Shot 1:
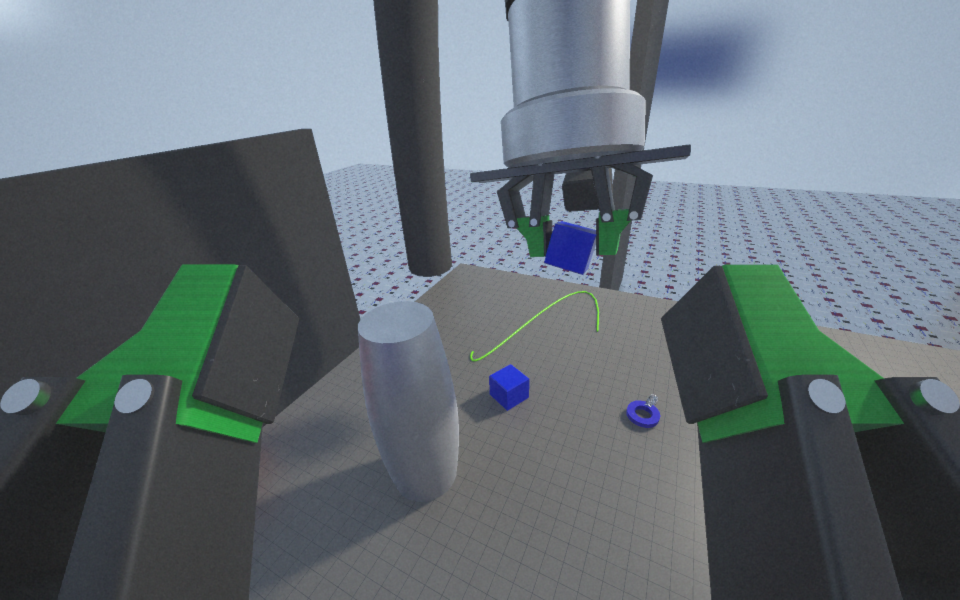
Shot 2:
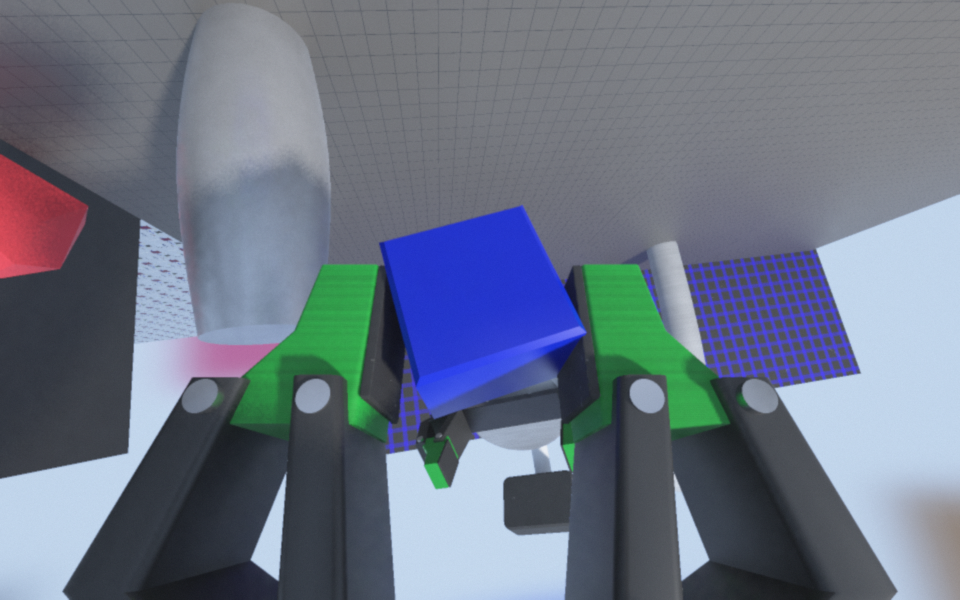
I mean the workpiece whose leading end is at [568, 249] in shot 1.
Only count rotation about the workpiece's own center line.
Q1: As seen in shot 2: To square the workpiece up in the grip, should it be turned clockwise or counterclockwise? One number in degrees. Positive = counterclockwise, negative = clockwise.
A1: -18
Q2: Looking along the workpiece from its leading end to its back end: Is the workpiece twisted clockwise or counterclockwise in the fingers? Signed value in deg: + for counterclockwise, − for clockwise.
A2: -18
